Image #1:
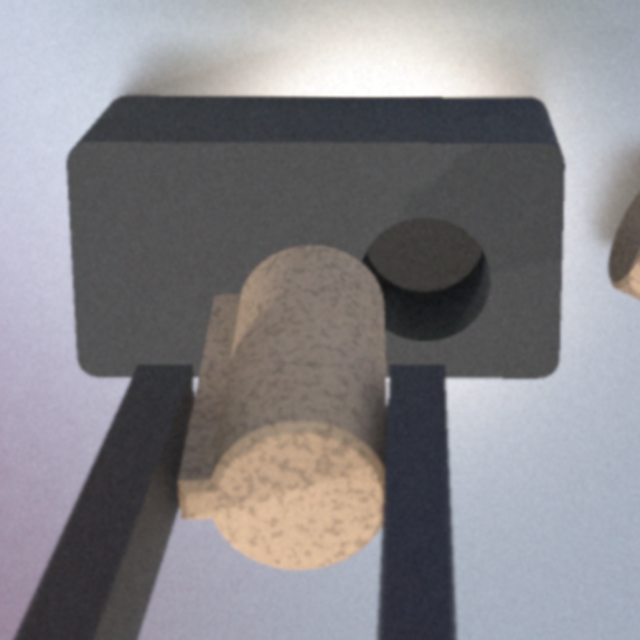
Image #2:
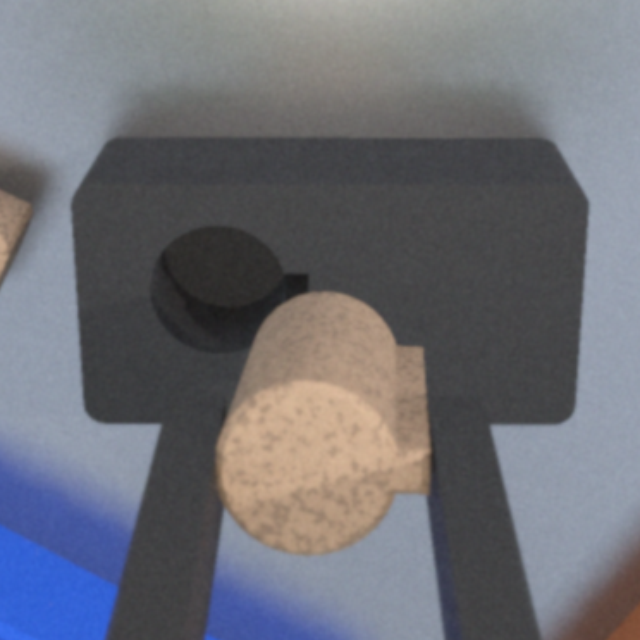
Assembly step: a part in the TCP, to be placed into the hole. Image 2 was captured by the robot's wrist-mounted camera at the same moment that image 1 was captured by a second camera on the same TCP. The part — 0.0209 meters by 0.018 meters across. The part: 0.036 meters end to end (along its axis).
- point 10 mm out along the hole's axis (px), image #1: (425, 311)
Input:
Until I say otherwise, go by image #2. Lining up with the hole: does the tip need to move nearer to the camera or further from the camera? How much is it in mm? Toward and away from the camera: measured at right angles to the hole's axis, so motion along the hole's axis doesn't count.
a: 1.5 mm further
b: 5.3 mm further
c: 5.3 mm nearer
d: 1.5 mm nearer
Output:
d
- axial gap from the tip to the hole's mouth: 15.3 mm
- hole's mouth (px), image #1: (424, 280)
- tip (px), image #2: (325, 361)
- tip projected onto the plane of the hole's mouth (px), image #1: (320, 257)
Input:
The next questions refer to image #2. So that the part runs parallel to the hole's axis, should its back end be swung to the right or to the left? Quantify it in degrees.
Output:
3.4° right
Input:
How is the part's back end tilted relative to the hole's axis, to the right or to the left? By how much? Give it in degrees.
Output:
3.4° left
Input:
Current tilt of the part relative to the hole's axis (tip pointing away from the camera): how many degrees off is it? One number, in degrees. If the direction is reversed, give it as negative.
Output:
+6.8
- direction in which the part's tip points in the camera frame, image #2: [0.04, -0.20, 0.98]
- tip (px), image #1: (311, 305)
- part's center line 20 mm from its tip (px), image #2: (315, 416)
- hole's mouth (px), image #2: (218, 290)
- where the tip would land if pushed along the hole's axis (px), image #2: (325, 313)
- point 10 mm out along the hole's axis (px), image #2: (211, 320)
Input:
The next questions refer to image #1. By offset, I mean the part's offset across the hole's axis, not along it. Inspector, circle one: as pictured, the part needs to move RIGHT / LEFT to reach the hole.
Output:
Right
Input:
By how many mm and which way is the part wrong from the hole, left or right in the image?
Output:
14.5 mm left
